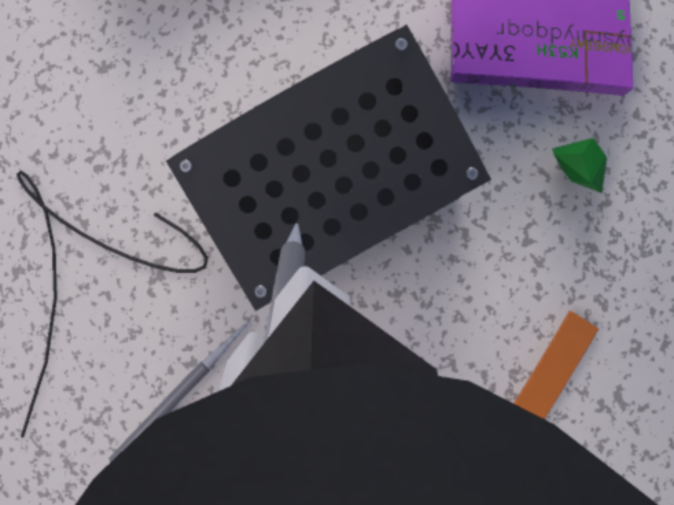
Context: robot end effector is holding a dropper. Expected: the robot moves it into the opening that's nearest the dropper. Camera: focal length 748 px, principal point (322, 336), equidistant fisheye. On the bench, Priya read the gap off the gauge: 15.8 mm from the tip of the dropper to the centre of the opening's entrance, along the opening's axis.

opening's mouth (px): (289, 215)
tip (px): (296, 225)
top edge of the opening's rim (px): (289, 206)
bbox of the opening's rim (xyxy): [280, 207, 298, 224]
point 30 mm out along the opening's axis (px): (288, 225)
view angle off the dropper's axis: 14 degrees
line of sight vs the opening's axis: 6 degrees
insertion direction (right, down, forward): [-0.03, -0.26, 0.97]
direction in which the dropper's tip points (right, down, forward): [0.00, -0.38, 0.93]
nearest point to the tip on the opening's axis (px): (289, 220)
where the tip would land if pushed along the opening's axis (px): (297, 220)
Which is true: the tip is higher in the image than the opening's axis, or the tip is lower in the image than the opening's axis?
lower
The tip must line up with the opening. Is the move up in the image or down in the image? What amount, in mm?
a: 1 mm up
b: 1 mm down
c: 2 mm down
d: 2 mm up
d
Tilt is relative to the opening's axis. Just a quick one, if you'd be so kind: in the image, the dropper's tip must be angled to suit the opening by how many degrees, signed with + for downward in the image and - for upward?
+7°
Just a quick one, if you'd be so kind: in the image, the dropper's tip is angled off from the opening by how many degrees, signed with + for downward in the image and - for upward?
-7°
